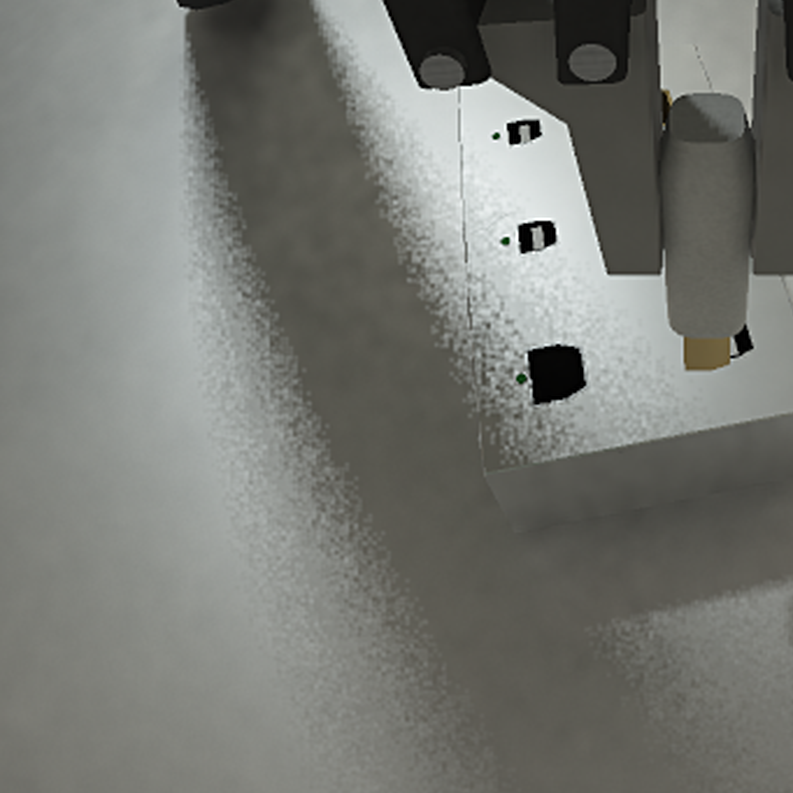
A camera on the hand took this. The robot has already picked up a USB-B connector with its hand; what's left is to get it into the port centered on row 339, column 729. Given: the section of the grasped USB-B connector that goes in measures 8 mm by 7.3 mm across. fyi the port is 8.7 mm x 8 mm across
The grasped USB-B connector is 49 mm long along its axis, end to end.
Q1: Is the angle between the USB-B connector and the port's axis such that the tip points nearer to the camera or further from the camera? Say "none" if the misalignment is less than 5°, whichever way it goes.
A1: none

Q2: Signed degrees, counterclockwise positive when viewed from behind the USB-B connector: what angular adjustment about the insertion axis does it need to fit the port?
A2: +13

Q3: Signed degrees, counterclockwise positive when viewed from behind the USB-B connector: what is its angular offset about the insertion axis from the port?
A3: -13

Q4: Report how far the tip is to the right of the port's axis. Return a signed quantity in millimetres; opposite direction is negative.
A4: -4

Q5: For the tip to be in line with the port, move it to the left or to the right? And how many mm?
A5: right, 4 mm

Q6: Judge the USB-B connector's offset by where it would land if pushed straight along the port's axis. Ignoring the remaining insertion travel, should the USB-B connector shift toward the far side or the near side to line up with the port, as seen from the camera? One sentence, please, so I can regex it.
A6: It should shift toward the far side.

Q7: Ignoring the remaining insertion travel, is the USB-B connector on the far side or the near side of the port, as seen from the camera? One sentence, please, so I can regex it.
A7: It is on the near side.
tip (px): x=707, y=351
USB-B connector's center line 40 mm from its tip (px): x=707, y=173
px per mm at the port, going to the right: 5.3
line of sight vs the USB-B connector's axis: 34°
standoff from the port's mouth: 16 mm
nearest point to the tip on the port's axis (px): x=731, y=286
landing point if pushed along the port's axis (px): x=707, y=401
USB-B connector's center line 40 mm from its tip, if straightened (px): x=707, y=173
